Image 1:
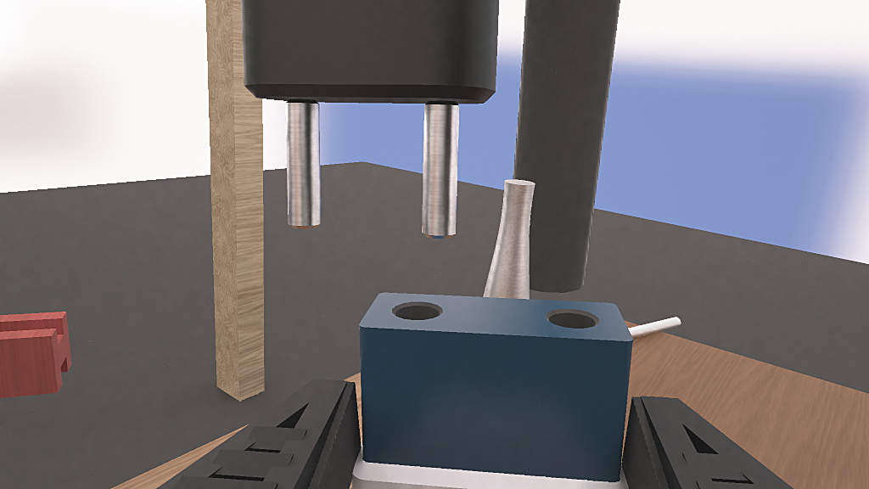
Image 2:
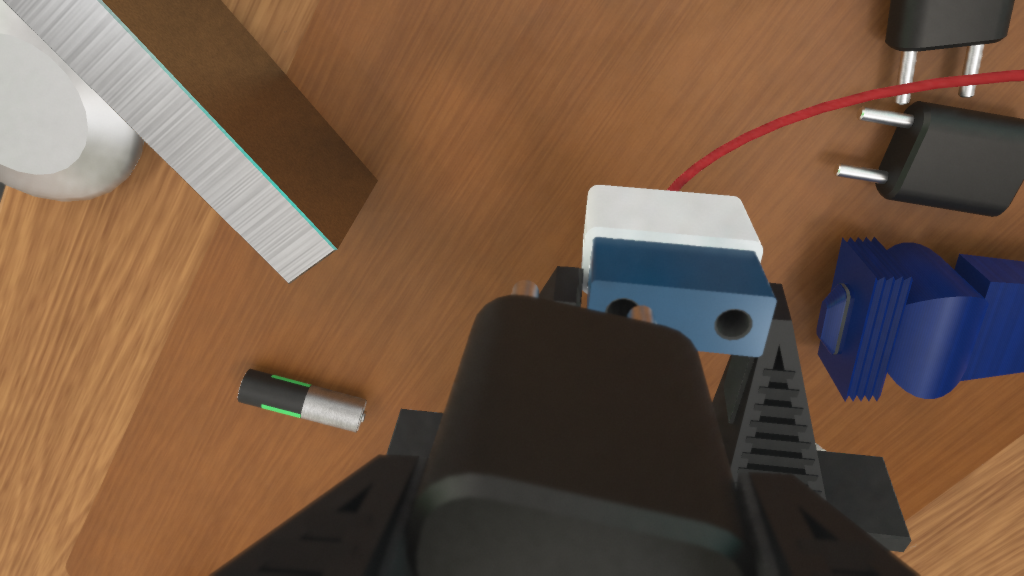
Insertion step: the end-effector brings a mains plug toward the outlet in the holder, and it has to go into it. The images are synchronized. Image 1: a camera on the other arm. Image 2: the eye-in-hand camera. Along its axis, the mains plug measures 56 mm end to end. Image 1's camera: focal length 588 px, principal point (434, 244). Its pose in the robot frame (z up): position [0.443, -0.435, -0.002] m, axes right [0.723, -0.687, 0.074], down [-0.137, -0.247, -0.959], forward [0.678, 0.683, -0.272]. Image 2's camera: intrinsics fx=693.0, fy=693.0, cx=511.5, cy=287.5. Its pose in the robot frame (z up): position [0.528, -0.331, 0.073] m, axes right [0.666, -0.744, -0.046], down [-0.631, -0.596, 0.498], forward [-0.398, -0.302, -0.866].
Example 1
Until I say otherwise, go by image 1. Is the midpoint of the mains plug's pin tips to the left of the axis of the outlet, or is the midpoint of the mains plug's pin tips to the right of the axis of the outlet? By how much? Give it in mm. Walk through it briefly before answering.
Tip at (369, 231), outlet at (493, 314)
Gap along the axis ≈ 8.5 mm
Pushed straight in, it lands at (371, 291)
Its miss has a component of 122.3 px left
Scale that way ≈ 7.69 px/mm
Offset = 122.3 / 7.69 = 15.9 mm
=> 15.9 mm left
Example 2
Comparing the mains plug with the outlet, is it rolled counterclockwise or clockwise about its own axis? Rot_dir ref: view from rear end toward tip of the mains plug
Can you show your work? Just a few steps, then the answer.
Across its tip, its midline runs from (290, 226) to (454, 237)
Matched to the outlet, that would run from (285, 227) to (456, 235)
So it's rolled about 8° clockwise
=> clockwise
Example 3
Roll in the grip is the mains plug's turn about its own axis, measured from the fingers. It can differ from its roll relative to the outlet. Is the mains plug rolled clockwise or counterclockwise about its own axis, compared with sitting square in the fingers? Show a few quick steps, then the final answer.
Across its tip, its midline runs from (290, 226) to (454, 237)
Square in the fingers, that would run from (283, 228) to (456, 234)
So it's rolled about 12° clockwise
=> clockwise
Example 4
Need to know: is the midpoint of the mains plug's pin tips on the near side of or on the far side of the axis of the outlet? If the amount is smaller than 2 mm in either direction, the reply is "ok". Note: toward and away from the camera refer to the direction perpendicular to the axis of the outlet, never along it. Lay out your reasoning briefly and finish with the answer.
Image 1: tip at (369, 231), outlet at (493, 314)
Image 2: tip at (583, 303), outlet at (677, 319)
Let g be the gap along the axis, d the offset away from image 1's camera, and s the offset to the right in image 1
s ≈ -15.9 mm
In image 1 it looks 10.2 mm out along the axis: 0.93 g + 0.36 d + 0.04 s = 10.2
In image 2 it looks -4.9 mm out along the axis: 0.53 g - 0.84 d + 0.15 s = -4.9
Solving: g = 8.4 mm, d = 8.3 mm
=> far side
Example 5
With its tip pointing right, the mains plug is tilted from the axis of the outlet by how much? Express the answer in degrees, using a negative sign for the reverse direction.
-1
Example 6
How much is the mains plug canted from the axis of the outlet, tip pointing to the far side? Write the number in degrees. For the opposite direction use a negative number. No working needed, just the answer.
-4
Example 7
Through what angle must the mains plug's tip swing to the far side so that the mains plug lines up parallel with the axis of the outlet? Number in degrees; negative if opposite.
+4
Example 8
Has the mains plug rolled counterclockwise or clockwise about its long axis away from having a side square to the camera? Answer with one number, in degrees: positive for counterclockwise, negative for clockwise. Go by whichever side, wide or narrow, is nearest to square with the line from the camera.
-21
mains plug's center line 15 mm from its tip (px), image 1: (370, 116)
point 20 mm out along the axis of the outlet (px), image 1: (498, 150)
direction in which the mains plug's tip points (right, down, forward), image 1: [-0.02, 0.98, 0.19]
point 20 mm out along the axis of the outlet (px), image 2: (690, 388)
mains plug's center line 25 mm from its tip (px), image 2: (581, 389)
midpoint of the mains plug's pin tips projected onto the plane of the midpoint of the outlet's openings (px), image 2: (584, 279)
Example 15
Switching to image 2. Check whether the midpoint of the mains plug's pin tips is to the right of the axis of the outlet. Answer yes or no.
no
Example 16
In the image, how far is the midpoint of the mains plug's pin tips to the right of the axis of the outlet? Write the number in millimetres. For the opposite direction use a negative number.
-15.4
